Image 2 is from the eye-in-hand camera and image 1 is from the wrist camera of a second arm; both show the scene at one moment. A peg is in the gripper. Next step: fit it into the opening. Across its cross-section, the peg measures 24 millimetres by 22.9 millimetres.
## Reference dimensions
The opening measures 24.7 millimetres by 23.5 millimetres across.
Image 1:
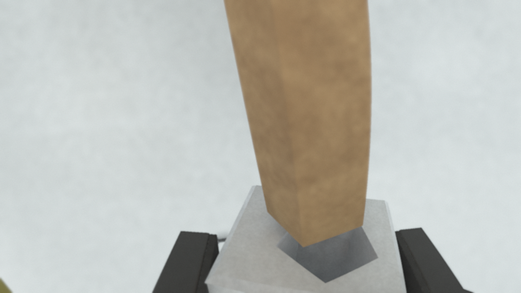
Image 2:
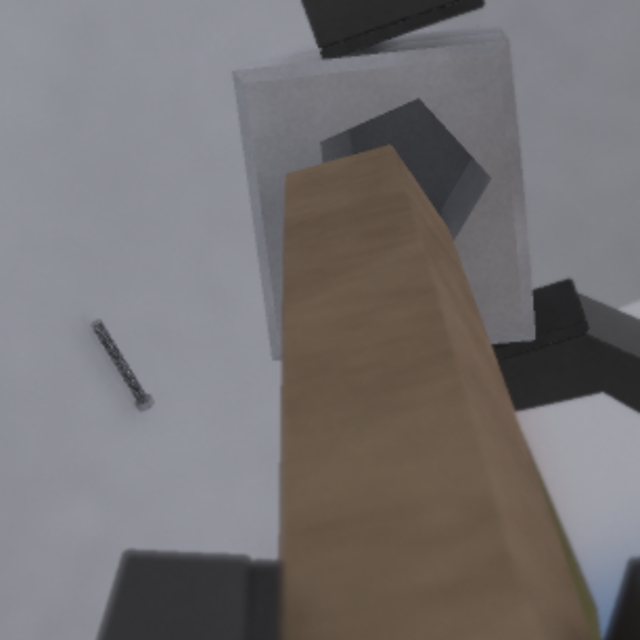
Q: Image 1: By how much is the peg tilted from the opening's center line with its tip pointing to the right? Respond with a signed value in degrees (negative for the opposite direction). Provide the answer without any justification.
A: 8
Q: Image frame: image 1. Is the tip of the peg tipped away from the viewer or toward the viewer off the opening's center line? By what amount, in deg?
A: Away, 8°
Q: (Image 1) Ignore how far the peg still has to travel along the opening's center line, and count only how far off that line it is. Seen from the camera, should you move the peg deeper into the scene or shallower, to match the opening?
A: Shallower
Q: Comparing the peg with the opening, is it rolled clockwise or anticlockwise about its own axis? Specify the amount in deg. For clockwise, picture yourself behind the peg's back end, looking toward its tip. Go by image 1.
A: Clockwise, 10°
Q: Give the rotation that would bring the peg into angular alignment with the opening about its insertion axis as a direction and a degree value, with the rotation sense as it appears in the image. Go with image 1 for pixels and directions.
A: anticlockwise 10 deg
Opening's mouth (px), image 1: (328, 241)
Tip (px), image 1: (317, 207)
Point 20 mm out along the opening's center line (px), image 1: (342, 171)
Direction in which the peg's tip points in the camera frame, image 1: [0.16, 0.85, 0.50]
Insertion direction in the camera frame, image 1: [-0.01, 0.90, 0.43]
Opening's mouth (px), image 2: (400, 187)
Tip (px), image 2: (357, 226)
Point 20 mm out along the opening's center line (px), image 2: (391, 219)
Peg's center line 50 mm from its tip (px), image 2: (387, 412)
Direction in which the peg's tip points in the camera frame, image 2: [0.03, -0.32, 0.95]
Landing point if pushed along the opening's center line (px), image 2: (361, 218)
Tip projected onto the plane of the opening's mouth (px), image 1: (314, 223)
